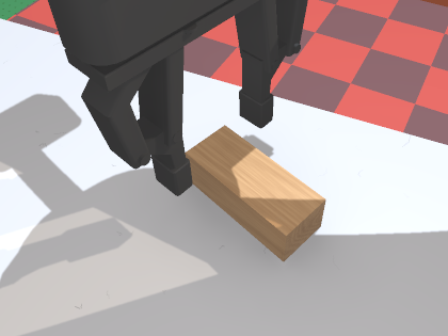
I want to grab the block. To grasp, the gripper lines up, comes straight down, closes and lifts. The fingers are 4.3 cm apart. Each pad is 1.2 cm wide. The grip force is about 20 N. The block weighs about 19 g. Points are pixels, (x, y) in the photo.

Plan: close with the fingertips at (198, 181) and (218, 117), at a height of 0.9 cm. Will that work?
No.
